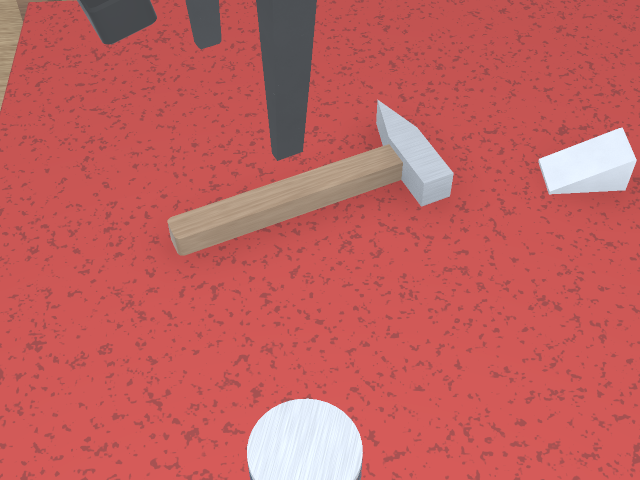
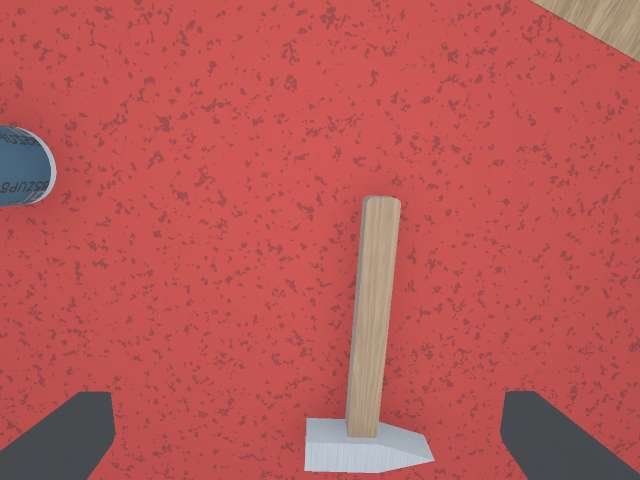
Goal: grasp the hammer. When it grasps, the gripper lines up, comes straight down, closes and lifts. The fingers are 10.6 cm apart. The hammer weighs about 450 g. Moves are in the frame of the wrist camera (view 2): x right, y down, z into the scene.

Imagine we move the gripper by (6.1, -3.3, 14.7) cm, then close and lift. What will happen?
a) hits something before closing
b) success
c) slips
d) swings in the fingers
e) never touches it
d

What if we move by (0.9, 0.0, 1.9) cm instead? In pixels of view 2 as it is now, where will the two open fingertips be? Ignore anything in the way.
(178, 382) and (498, 382)

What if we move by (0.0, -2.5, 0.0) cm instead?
(113, 320) and (502, 321)

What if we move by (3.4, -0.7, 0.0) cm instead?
(241, 385) and (626, 385)

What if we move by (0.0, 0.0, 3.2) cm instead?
(169, 367) and (455, 367)

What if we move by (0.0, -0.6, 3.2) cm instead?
(168, 351) and (455, 352)
